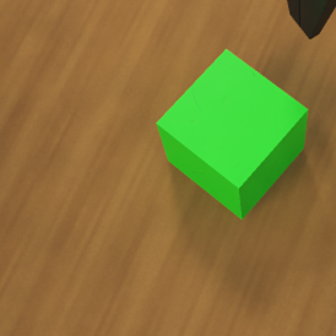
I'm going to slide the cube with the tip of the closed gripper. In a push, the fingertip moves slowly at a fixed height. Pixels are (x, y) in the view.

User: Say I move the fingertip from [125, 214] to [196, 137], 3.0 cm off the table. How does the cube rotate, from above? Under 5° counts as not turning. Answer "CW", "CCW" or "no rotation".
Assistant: CW
